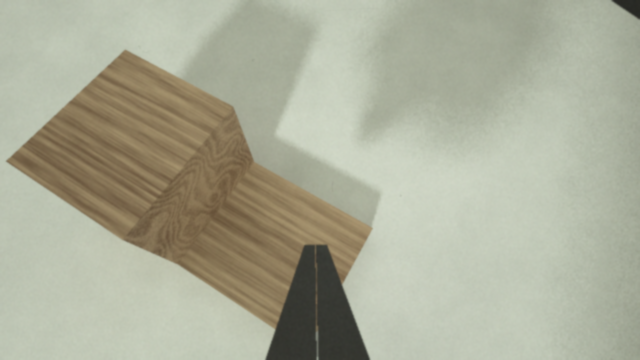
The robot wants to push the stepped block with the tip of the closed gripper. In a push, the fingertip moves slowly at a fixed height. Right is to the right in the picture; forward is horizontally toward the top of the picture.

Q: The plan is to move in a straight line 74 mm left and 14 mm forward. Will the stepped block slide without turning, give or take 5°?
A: No.

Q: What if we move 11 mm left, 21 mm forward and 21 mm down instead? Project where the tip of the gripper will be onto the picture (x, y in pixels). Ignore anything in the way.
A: (289, 213)

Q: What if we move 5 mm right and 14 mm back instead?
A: (331, 295)

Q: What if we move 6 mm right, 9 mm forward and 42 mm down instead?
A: (328, 250)
